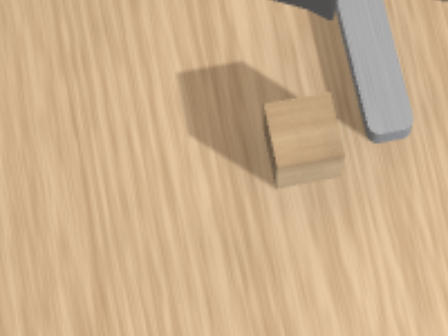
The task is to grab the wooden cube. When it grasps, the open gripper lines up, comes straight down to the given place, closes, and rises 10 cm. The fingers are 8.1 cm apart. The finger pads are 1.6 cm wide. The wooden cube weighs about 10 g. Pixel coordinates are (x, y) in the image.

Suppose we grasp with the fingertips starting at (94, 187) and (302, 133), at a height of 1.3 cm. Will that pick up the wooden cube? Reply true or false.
false
